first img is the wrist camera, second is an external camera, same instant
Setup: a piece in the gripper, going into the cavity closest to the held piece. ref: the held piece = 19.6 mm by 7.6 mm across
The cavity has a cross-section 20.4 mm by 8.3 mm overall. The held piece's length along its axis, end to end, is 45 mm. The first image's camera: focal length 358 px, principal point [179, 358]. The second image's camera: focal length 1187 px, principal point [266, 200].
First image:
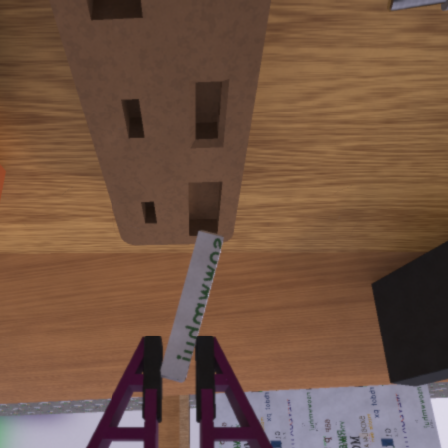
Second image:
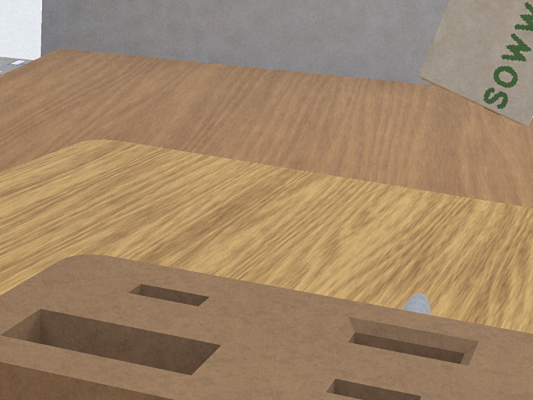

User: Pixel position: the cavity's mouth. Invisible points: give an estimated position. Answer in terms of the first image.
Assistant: [207, 117]
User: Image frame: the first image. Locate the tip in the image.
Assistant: [210, 242]
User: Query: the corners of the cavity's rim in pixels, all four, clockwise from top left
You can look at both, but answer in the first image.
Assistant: [195, 86], [222, 85], [218, 143], [195, 143]
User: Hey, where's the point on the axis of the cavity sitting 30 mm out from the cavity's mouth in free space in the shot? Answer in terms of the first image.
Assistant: [210, 187]
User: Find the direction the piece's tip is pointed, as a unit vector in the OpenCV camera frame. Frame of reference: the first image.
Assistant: [0.26, -0.96, 0.00]
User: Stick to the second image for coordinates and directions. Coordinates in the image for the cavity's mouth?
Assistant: [405, 340]
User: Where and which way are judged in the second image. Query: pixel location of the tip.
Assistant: [477, 95]
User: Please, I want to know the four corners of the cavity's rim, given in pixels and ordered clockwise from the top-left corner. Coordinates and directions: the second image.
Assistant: [356, 322], [466, 342], [458, 359], [345, 337]
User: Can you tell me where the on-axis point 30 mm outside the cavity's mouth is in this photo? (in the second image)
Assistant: [424, 178]
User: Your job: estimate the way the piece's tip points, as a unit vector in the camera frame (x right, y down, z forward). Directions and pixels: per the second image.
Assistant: [-0.26, 0.77, 0.58]
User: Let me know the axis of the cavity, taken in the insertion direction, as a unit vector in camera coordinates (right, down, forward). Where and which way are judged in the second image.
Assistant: [-0.08, 0.96, 0.27]
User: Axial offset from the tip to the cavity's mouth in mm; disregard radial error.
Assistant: 45.4 mm
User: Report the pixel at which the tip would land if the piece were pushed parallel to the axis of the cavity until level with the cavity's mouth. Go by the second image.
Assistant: [445, 347]
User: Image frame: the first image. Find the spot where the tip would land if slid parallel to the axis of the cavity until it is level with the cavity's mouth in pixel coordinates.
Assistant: [207, 135]
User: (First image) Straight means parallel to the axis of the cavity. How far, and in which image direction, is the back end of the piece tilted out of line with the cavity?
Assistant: 16.9° to the left
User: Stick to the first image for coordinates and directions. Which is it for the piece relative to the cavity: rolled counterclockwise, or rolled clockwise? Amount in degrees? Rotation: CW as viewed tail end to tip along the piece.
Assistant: 2.3° clockwise
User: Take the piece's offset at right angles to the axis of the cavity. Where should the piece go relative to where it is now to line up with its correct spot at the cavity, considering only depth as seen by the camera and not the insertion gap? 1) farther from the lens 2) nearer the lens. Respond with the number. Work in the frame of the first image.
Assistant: 2
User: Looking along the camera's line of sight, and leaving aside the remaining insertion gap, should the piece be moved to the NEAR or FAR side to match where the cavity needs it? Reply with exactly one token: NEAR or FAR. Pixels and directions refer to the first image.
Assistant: NEAR
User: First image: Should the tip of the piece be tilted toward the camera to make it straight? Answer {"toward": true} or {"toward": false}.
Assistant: {"toward": false}
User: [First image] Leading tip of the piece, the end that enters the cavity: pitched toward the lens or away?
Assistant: Toward the lens
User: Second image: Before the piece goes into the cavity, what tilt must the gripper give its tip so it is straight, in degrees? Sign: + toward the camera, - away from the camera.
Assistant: +18.7°
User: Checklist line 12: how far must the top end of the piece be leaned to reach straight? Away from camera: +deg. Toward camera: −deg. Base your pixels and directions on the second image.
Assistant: 18.7°
